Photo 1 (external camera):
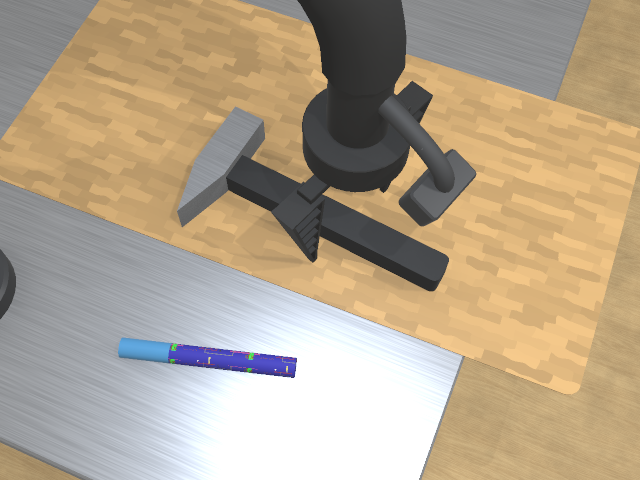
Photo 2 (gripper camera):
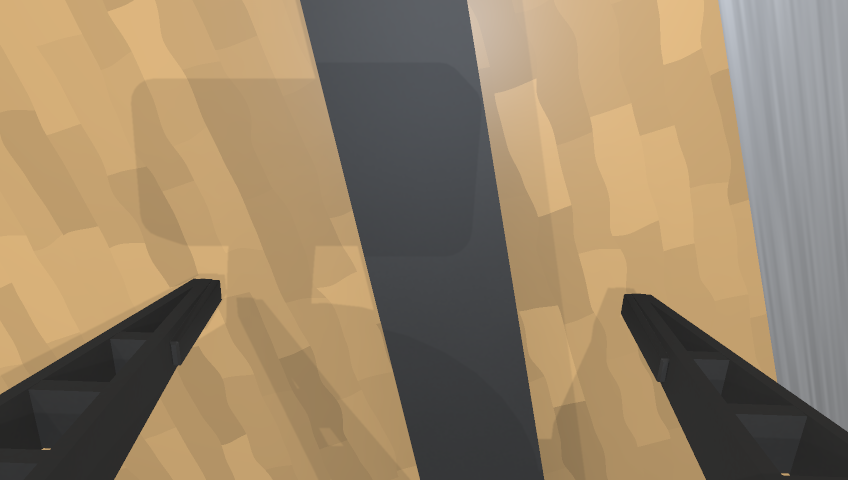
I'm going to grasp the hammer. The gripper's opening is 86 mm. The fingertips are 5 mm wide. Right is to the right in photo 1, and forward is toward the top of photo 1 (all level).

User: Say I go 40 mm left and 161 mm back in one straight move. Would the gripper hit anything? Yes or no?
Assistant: Yes
